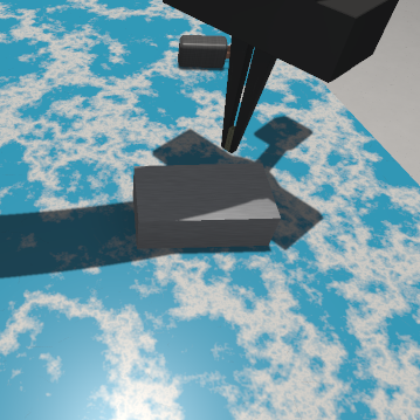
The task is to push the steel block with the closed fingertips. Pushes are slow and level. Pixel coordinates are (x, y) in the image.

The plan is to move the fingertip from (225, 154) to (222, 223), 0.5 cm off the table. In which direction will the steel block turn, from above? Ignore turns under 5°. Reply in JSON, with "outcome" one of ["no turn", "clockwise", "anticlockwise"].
{"outcome": "clockwise"}
